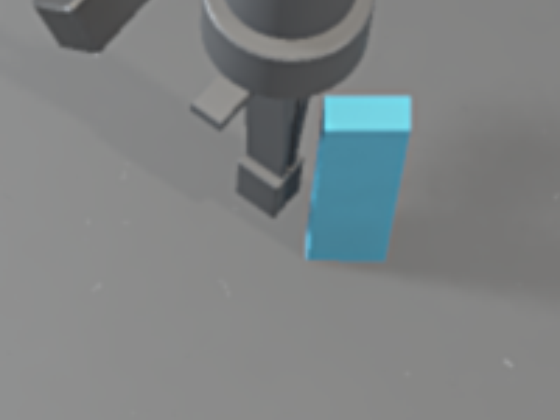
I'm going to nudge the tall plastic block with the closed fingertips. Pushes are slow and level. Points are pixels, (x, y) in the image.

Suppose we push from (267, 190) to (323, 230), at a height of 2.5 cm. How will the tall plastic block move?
It slides, and turns counterclockwise by about 25° (seen from above).
